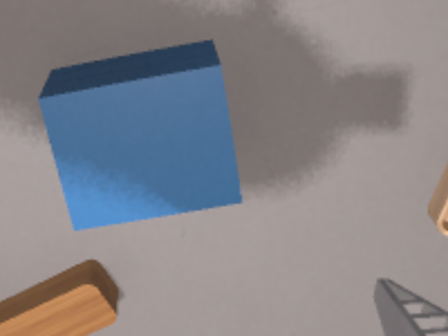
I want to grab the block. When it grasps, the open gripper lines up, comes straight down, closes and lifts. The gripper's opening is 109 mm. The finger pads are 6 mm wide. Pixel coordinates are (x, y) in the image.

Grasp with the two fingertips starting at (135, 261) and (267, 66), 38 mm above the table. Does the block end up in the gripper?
No
